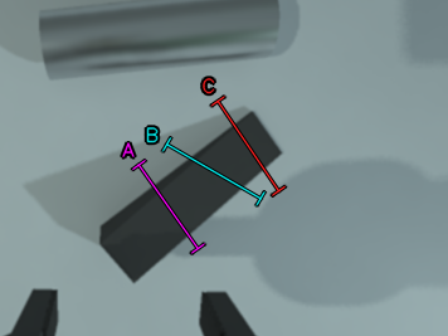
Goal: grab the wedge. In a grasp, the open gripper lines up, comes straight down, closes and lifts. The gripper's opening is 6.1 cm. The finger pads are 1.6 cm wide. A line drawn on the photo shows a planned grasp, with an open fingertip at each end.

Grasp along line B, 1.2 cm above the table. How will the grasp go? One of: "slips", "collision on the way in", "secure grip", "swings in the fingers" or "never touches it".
slips
